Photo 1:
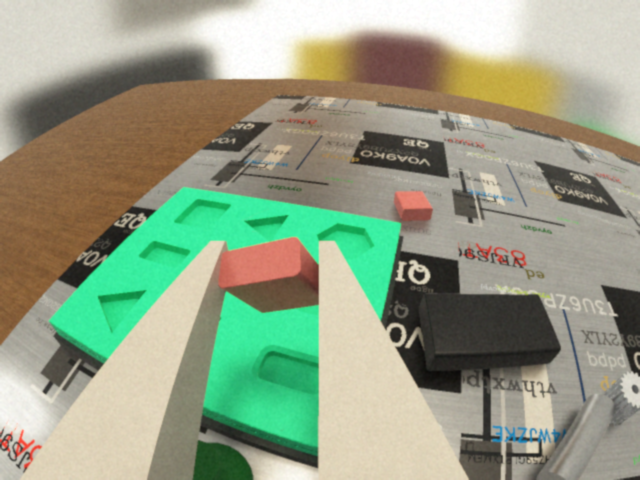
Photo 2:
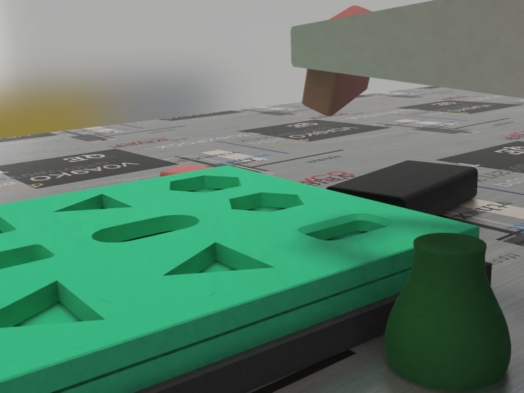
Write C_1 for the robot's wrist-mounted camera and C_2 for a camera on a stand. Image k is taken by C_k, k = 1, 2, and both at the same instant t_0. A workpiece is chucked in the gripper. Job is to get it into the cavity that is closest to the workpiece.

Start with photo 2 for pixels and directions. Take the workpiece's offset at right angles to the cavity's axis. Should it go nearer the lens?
Yes
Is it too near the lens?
No
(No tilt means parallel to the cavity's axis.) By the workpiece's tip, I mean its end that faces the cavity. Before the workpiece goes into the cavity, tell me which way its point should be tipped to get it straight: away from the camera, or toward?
Toward
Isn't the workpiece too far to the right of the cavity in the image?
No
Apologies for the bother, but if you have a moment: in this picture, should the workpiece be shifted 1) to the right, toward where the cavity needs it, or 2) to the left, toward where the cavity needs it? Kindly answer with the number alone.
1
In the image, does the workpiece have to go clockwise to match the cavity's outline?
Yes.
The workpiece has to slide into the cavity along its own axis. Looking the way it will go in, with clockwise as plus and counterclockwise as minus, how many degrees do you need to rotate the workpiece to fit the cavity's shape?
+17°
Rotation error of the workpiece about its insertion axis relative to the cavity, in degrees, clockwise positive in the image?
-17
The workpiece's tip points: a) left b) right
a
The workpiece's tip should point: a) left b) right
b
